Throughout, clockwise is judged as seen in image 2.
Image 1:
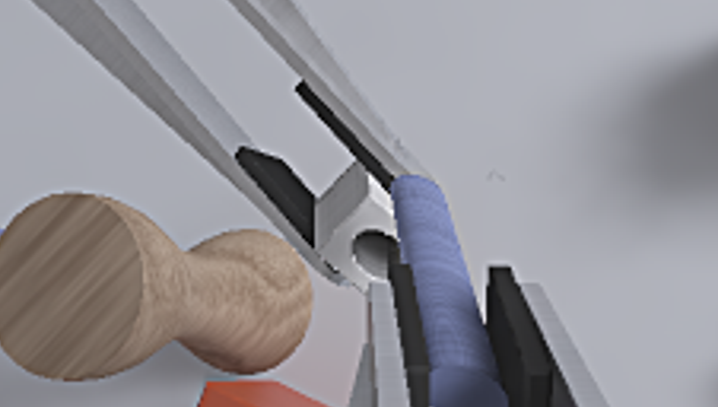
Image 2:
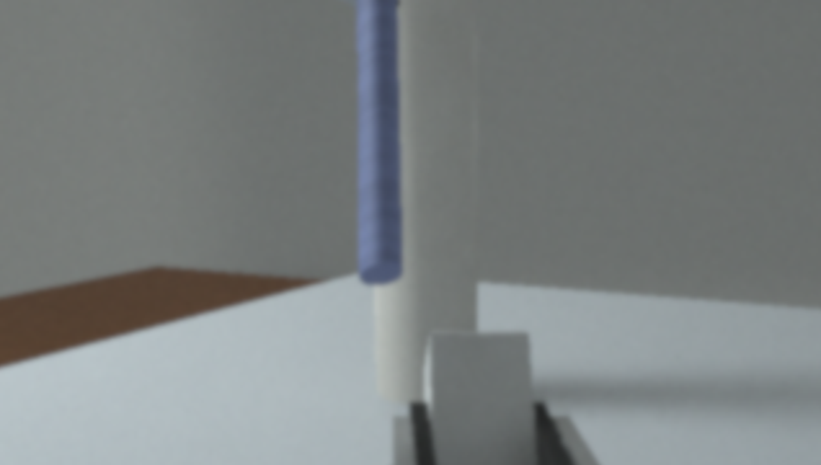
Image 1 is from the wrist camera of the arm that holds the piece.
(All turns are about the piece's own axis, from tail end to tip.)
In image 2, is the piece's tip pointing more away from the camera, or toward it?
Toward
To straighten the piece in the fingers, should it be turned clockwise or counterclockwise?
Clockwise
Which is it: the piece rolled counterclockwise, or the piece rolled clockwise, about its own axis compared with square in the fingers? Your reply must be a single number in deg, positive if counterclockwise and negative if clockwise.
24
